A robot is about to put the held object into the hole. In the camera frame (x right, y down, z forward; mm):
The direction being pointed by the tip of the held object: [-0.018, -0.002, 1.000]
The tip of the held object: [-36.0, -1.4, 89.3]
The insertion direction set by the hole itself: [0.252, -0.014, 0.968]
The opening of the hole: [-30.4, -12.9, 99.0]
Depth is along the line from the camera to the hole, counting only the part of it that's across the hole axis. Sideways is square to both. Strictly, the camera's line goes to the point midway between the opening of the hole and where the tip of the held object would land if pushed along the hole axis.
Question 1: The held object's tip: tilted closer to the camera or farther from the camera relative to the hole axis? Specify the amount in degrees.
farther, 15°
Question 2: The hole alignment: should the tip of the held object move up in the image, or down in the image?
up
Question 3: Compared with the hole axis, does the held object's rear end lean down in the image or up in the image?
up
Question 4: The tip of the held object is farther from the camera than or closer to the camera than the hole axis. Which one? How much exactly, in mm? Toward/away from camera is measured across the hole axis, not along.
farther, 2 mm
